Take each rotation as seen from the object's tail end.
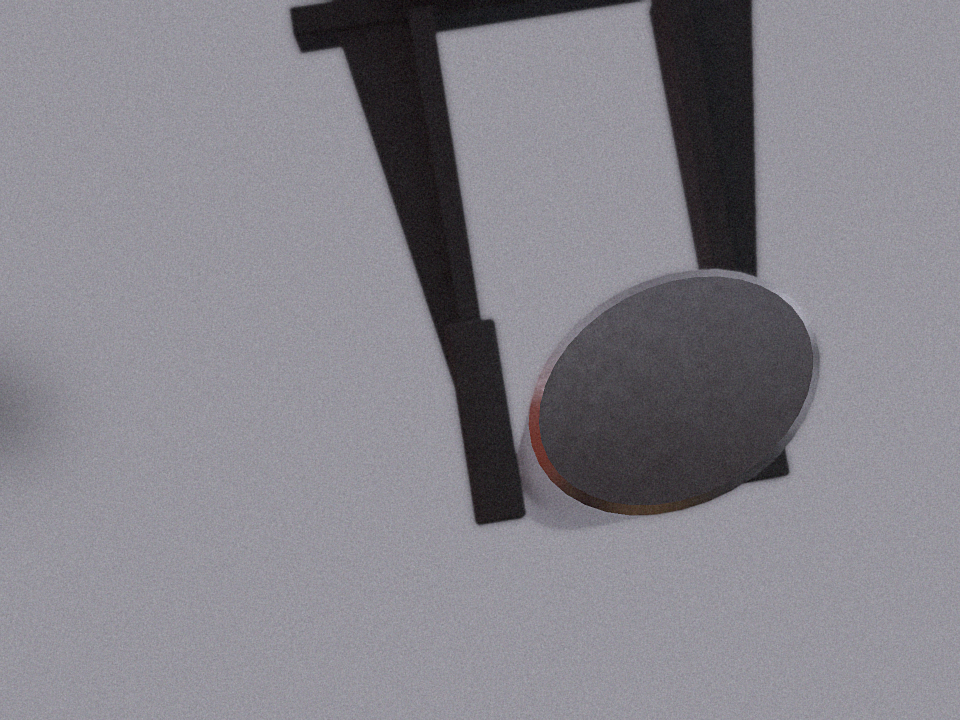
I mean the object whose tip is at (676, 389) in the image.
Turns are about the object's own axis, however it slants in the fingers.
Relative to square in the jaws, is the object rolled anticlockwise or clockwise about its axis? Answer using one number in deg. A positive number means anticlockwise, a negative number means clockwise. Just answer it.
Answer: -19
